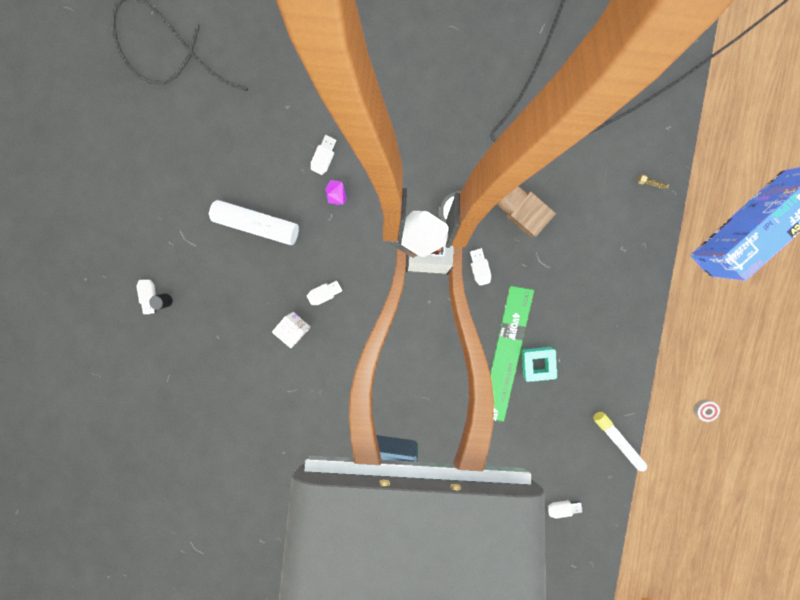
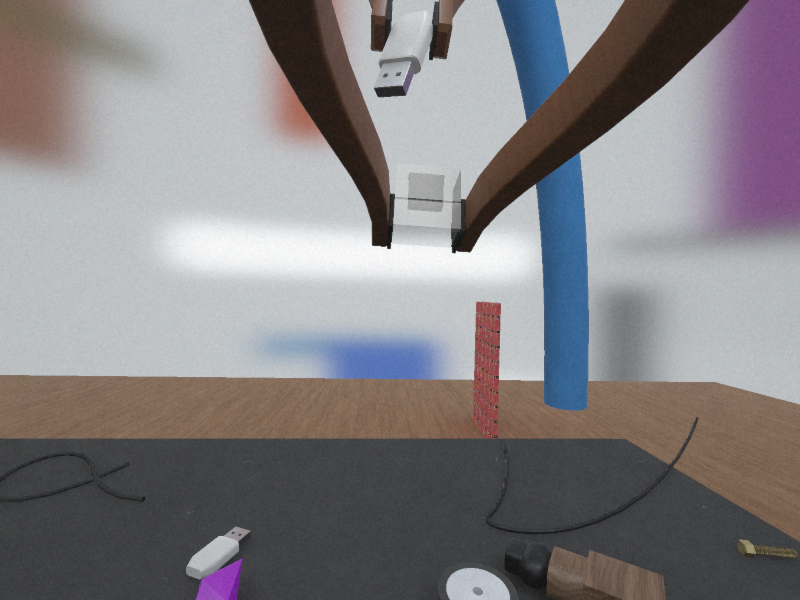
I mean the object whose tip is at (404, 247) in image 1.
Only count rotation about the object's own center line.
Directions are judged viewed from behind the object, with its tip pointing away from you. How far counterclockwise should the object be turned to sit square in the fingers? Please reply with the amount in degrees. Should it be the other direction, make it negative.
+24
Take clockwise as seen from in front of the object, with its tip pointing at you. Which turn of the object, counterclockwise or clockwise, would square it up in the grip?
clockwise
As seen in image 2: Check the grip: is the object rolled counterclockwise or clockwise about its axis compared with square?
counterclockwise
